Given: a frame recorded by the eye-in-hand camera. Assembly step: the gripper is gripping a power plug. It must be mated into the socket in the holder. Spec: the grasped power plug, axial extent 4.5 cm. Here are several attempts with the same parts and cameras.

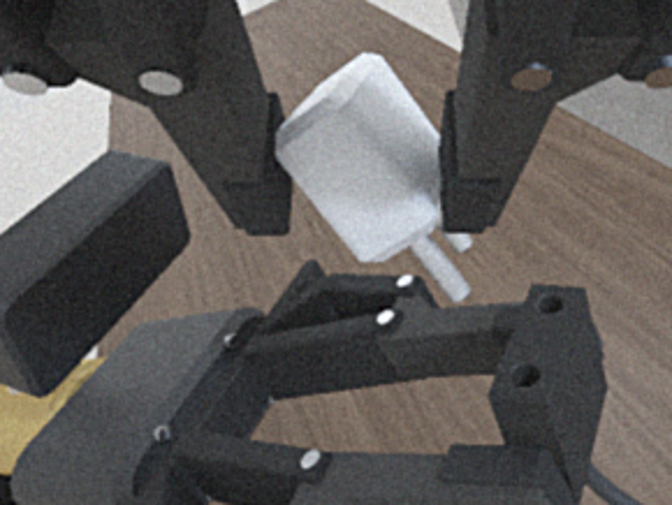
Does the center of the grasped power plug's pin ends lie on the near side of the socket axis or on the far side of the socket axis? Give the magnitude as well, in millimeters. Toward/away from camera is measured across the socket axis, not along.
Far side, 7.0 mm

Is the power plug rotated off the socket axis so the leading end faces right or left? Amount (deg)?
Right, 18 degrees

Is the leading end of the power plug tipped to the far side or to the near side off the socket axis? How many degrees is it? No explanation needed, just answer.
Near side, 12 degrees

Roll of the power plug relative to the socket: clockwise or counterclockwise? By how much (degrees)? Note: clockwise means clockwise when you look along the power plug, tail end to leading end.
Counterclockwise, 23 degrees

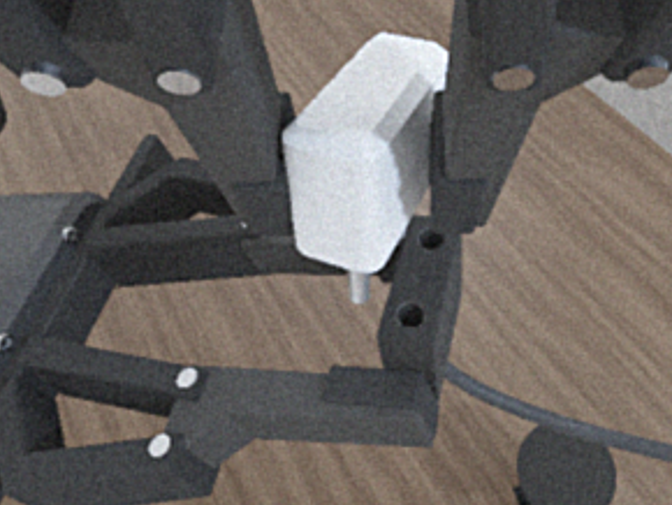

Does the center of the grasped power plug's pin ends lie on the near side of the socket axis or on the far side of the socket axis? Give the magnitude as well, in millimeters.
Far side, 2.7 mm

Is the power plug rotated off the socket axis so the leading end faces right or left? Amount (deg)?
Left, 5 degrees

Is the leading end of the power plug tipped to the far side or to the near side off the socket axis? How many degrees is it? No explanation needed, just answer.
Near side, 10 degrees

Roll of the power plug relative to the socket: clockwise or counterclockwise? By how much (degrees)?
Clockwise, 8 degrees

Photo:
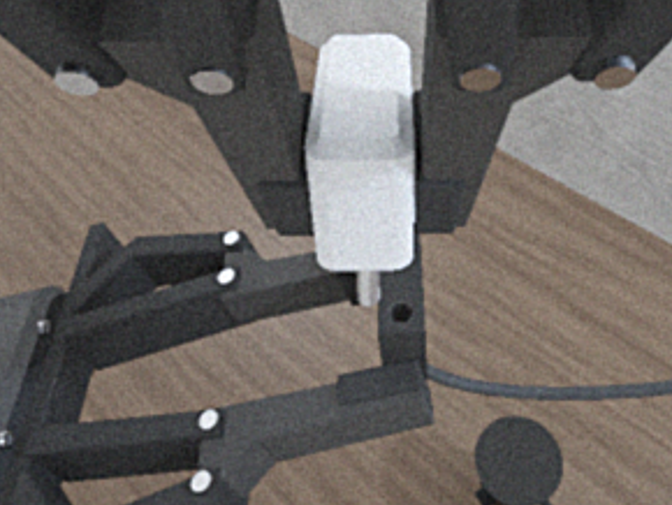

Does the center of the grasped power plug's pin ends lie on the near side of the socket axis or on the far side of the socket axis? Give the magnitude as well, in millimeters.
Near side, 14.5 mm

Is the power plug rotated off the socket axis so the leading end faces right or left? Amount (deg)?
Left, 3 degrees

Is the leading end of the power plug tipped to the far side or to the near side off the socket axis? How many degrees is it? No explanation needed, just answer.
Near side, 6 degrees

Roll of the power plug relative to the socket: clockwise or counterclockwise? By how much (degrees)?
0 degrees

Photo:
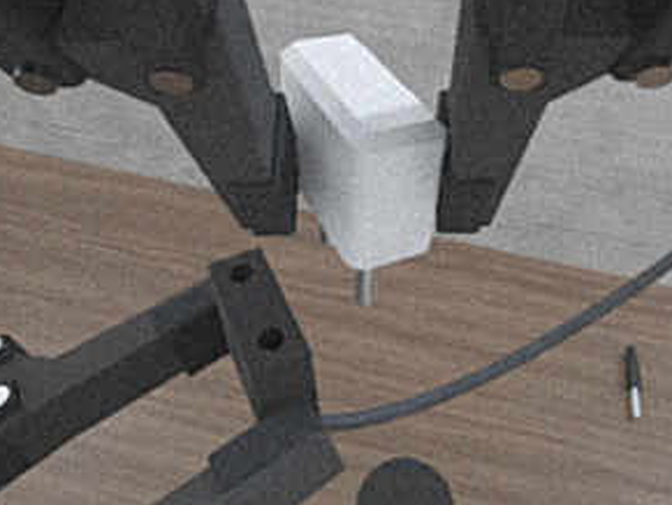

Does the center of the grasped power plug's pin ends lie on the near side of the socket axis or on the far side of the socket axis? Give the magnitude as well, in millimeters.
Far side, 5.0 mm

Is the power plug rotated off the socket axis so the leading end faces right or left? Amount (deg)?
Left, 6 degrees

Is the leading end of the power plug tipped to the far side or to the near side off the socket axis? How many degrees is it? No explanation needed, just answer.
Near side, 2 degrees

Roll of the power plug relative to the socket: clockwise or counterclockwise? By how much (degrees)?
0 degrees

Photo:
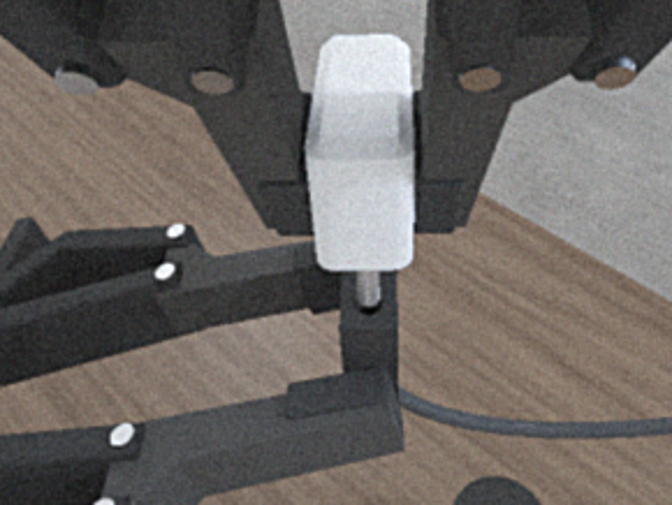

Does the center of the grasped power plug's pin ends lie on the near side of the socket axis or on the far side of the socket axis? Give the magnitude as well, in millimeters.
0.0 mm

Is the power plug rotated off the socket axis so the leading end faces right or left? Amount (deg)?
0 degrees

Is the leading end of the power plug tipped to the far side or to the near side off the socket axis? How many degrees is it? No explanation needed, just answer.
0 degrees

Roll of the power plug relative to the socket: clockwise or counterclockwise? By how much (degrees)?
0 degrees

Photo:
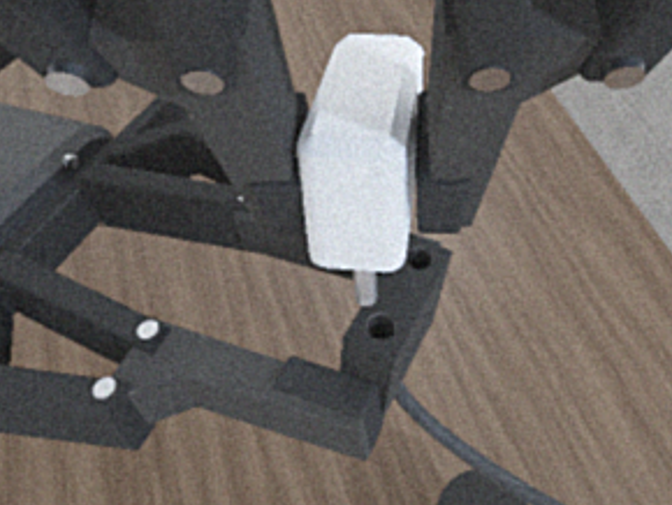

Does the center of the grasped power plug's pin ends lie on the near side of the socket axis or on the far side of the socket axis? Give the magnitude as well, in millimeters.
Far side, 2.7 mm

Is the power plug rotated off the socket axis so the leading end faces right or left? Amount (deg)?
Right, 7 degrees

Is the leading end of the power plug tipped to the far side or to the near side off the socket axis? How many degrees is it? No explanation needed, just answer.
Near side, 9 degrees

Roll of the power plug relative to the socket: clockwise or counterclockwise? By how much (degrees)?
Counterclockwise, 19 degrees
